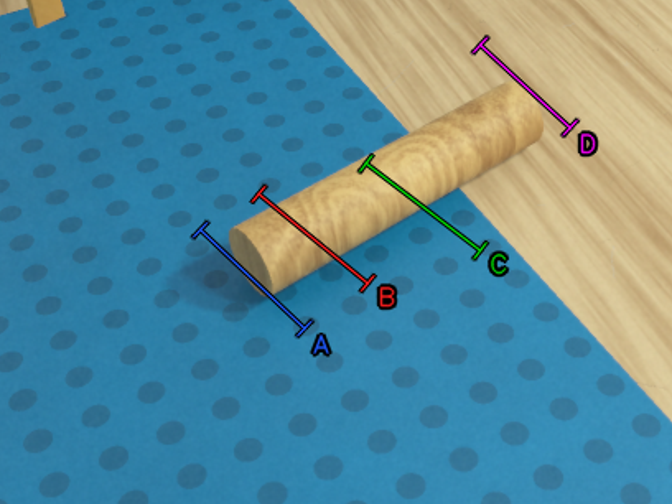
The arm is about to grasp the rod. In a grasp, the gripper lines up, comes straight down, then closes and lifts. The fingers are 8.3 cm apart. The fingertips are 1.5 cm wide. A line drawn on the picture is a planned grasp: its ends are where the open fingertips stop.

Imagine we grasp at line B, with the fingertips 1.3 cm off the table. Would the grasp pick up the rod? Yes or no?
Yes
